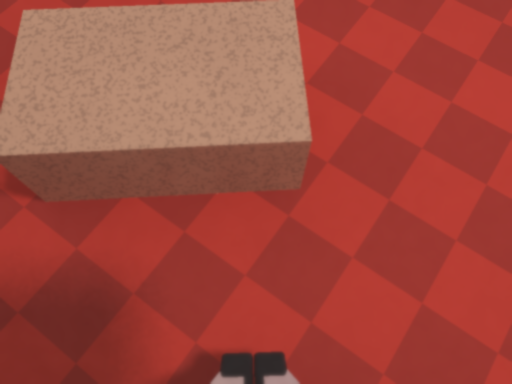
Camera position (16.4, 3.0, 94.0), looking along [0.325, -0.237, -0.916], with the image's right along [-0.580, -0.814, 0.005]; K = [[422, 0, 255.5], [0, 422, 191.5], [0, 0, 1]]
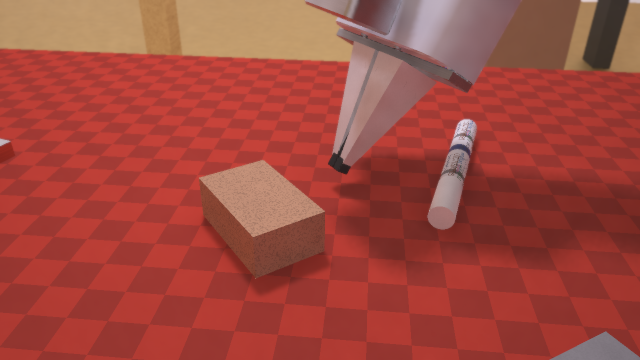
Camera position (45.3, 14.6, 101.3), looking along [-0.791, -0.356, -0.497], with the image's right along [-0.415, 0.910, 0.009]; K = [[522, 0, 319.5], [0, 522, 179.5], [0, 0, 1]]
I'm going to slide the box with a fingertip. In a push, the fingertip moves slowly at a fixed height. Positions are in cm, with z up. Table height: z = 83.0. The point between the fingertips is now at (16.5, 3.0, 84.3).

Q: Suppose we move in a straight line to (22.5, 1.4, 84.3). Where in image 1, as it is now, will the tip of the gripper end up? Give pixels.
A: (171, 133)

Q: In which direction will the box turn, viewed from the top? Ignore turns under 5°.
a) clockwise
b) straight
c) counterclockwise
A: b

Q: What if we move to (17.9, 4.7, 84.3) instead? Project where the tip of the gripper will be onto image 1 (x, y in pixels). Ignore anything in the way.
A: (147, 365)
